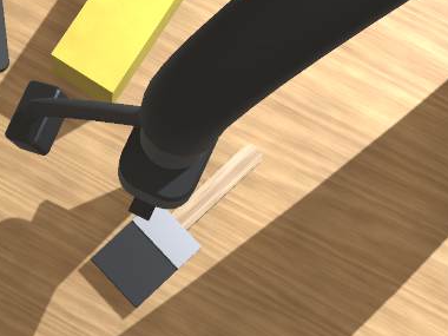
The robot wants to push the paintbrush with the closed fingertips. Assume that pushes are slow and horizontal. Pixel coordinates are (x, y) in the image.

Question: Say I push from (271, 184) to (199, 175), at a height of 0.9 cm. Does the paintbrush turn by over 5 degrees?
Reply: Yes

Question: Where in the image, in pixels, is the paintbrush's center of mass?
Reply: (171, 229)
